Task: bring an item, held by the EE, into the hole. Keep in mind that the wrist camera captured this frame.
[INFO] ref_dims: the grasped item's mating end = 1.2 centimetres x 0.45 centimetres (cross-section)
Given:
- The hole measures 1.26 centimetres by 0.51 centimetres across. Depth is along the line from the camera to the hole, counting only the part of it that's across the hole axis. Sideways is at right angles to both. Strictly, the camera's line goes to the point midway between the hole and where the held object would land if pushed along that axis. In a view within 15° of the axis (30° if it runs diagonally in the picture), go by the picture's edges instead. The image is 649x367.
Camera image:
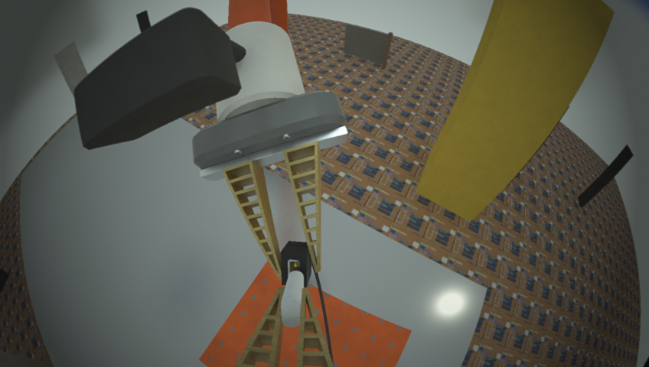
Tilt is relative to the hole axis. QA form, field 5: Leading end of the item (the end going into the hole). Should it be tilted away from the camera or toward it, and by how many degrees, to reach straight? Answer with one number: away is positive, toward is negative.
-5°

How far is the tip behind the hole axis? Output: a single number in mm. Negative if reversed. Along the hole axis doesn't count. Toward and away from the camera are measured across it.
0.5

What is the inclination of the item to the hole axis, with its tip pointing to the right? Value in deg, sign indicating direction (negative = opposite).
-5

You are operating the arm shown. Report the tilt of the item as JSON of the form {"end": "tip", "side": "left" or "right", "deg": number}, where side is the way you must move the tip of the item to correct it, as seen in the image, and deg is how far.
{"end": "tip", "side": "right", "deg": 5}

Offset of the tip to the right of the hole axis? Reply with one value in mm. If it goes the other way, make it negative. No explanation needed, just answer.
3.6

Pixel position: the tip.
x=297, y=275

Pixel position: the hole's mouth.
x=293, y=270

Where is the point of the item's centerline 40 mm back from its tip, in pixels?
x=291, y=309

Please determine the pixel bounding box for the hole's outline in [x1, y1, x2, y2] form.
[289, 261, 297, 279]

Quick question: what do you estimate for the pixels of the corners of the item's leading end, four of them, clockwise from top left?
x=294, y=266, x=301, y=266, x=301, y=283, x=294, y=283

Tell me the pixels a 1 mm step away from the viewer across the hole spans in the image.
1.3

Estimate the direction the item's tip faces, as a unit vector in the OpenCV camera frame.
[-0.02, -0.01, 1.00]

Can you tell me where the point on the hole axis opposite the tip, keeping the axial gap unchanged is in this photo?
x=292, y=272

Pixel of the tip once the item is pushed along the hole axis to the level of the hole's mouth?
x=298, y=273

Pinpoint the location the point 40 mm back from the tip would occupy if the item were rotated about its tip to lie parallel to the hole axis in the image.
x=281, y=311
